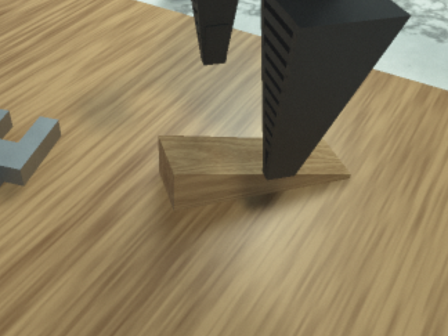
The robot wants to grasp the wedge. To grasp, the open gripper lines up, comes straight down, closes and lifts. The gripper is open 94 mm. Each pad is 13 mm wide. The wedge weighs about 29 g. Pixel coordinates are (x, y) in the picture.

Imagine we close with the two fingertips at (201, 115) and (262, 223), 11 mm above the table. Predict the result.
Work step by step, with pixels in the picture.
Way in: clear.
The fingers overlap it by 9 mm from their tips.
Width at the pads: 32 mm
Once gripped, the pads press on it head-on.
Weight: about 29 g
Center of mass: (232, 167), 2 mm horizontally from the middle of where it's gripped
The pads can hold that.
Answer: It's held firmly, and lifts cleanly.
